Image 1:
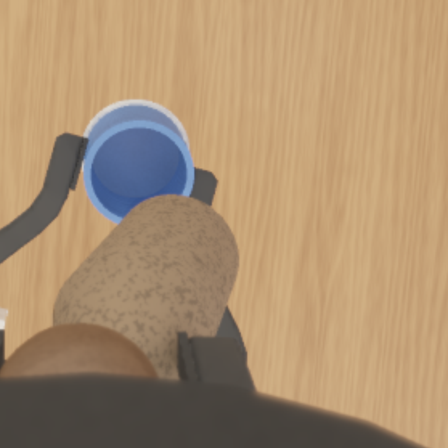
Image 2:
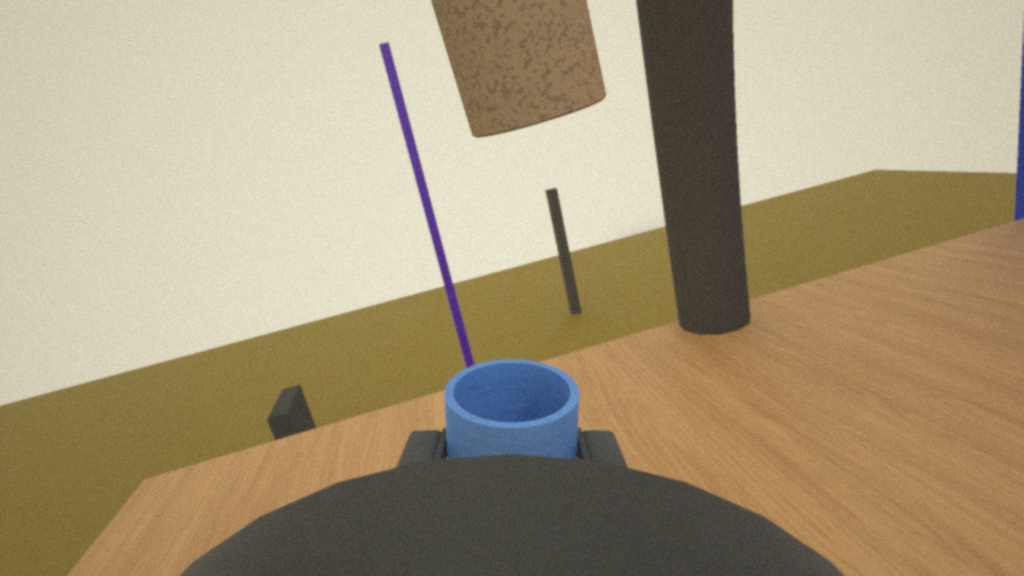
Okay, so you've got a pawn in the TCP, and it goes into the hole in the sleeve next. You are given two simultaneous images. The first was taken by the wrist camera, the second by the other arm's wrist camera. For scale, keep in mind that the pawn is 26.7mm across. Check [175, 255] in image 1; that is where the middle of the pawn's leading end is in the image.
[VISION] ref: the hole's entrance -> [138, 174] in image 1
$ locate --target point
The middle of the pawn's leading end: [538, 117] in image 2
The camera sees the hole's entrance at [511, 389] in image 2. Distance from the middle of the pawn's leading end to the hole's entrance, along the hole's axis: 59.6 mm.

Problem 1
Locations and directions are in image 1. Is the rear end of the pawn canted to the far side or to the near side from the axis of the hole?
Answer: near side
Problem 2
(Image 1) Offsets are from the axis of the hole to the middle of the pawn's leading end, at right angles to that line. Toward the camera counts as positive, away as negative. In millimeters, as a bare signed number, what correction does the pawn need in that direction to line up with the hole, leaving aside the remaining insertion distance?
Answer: 2.7
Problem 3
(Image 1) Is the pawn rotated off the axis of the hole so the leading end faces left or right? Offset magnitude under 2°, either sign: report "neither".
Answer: right
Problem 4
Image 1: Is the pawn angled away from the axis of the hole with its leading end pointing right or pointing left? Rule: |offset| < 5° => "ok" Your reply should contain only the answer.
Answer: right
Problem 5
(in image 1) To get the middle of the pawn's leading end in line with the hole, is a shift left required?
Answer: yes
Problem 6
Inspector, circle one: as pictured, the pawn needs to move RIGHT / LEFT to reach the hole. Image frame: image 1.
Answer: Left
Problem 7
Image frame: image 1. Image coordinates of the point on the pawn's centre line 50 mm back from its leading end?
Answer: [112, 357]
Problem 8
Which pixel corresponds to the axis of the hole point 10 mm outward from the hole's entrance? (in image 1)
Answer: [140, 184]
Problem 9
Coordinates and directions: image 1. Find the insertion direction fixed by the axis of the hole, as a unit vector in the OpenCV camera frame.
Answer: [-0.01, -0.20, 0.98]
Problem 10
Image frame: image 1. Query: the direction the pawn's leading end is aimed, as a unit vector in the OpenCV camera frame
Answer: [0.27, -0.16, 0.95]
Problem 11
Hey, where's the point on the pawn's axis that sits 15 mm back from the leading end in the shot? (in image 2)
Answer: [517, 34]
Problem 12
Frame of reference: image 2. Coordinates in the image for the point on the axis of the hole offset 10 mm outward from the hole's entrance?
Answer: [511, 350]
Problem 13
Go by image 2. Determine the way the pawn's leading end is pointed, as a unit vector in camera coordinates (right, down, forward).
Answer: [0.28, 0.89, 0.36]
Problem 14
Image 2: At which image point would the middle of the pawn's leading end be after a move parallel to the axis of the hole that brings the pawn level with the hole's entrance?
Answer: [534, 390]
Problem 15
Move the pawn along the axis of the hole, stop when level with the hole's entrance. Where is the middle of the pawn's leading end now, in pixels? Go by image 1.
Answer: [156, 180]
